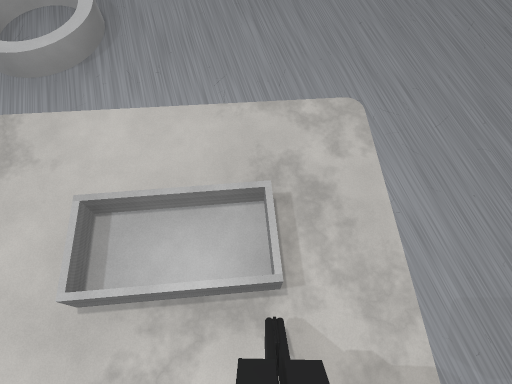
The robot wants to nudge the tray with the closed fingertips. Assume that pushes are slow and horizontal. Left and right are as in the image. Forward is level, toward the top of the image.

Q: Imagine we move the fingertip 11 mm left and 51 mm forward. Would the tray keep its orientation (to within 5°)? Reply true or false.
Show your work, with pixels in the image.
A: The push goes from (274, 331) to (252, 233).
In the image, it goes mostly up.
The center of mass is at (177, 243). Projected to the push's height, it's at (175, 239).
The push's line passes right of the center of mass.
Pushing up, right of the center of mass, turns it counterclockwise.
Answer: false

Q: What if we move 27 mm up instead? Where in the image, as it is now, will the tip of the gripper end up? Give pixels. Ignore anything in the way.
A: (277, 328)
